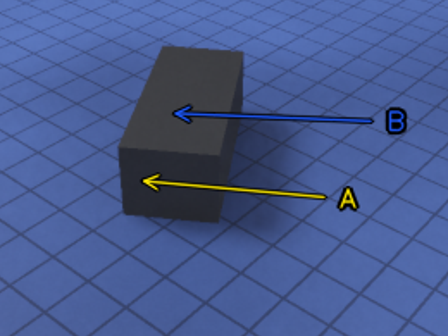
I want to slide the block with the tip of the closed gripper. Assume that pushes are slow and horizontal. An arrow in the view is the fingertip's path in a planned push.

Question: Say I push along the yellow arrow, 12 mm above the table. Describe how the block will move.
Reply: It slides, and turns clockwise by about 40° (seen from above).
